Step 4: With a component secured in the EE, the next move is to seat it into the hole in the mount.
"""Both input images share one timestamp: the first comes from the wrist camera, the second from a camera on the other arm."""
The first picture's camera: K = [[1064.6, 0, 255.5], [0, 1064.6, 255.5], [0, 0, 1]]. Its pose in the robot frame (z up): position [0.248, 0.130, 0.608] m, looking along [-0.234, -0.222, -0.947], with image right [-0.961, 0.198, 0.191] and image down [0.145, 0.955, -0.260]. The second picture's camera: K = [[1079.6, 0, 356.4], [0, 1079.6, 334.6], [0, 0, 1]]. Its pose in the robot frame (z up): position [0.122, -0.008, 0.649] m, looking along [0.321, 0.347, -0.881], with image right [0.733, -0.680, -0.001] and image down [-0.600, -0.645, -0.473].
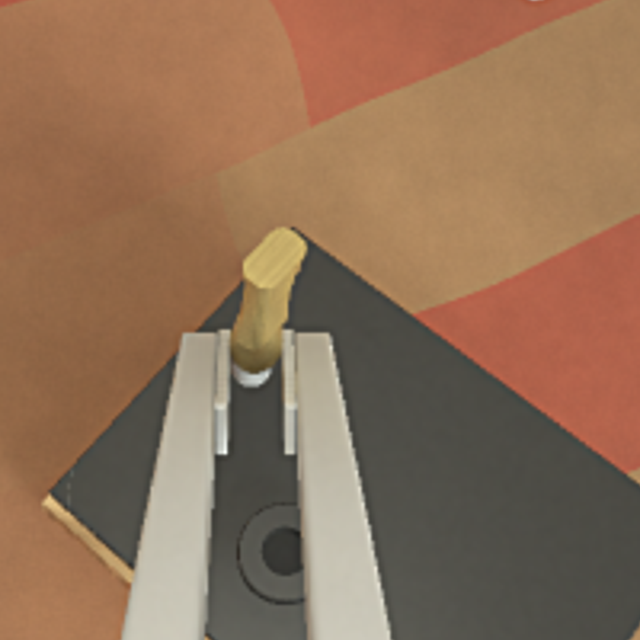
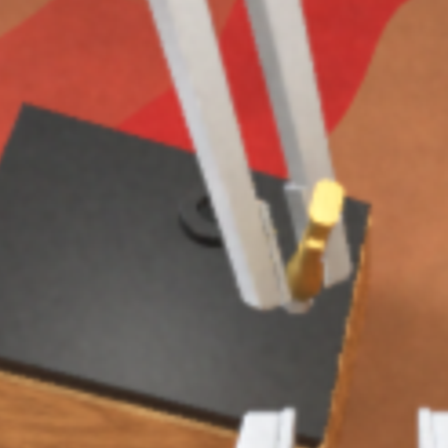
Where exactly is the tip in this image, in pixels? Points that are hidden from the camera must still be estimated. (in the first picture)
(250, 369)
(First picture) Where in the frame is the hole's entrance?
(285, 551)
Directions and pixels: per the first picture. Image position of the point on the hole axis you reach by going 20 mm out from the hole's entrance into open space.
(288, 530)
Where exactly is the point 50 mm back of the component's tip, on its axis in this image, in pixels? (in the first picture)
(274, 261)
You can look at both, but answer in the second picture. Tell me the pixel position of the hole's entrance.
(213, 208)
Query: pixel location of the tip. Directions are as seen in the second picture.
(295, 302)
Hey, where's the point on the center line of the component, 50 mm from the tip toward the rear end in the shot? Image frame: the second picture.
(326, 205)
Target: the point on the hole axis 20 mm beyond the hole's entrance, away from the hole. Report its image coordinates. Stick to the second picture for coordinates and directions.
(224, 166)
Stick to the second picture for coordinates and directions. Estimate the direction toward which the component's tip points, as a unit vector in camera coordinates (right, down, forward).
[-0.18, 0.39, 0.90]
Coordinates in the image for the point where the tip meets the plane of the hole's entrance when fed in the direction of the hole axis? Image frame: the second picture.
(294, 305)
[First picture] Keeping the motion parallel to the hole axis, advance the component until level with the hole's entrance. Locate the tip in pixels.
(250, 372)
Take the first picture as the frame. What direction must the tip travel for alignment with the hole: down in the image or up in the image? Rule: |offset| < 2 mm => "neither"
down
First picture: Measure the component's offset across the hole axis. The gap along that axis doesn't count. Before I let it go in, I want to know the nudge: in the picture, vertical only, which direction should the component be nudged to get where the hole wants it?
Down
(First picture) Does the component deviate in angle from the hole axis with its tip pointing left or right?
left
